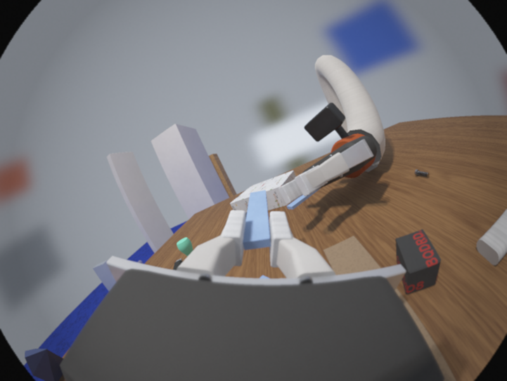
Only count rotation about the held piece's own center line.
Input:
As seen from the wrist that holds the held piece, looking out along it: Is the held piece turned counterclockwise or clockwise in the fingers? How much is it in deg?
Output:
12° counterclockwise
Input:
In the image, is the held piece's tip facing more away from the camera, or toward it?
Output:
away
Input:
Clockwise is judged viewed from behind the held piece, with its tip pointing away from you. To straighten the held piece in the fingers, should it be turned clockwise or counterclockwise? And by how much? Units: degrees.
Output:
12° clockwise
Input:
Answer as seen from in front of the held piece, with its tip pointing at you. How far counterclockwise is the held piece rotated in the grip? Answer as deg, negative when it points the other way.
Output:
-12
